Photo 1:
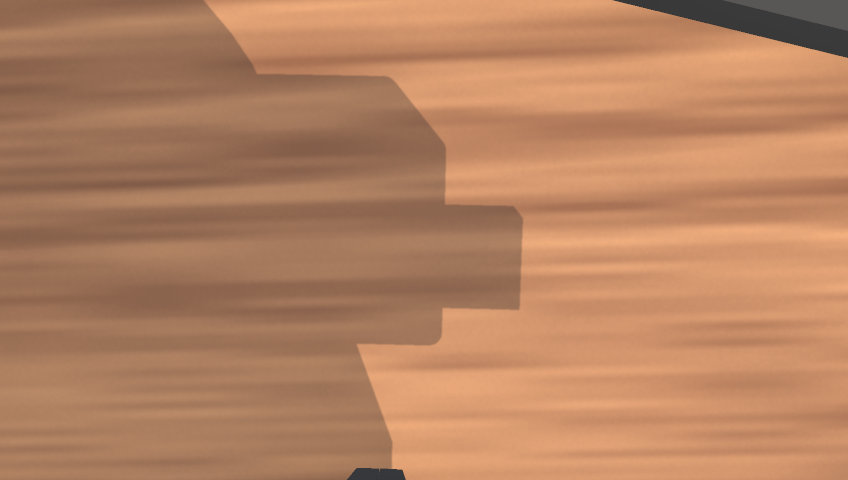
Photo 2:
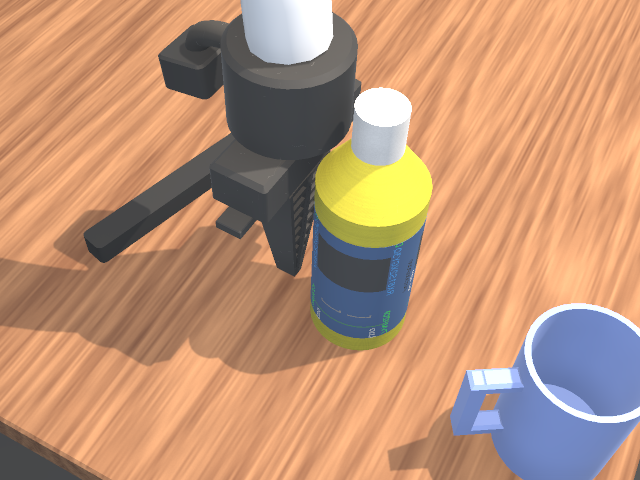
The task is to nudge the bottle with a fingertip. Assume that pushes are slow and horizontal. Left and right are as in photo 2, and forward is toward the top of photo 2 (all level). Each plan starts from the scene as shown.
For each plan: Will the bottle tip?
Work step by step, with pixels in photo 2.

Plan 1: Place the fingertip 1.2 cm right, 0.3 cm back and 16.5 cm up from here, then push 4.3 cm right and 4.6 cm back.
Center of mass: (366, 240)
Path: (311, 83) to (400, 148)
The push is 17.2 cm up, and the edge of the base is 3.2 cm past the center of mass.
Tipping takes table friction over about 0.2, and most tables have more.
Answer: Yes

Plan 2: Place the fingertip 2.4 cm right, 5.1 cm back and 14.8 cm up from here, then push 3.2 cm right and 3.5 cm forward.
Center of mass: (366, 240)
Path: (335, 176) to (396, 128)
The push is 15.5 cm up, and the edge of the base is 3.2 cm past the center of mass.
Tipping takes table friction over about 0.2, and most tables have more.
Answer: Yes
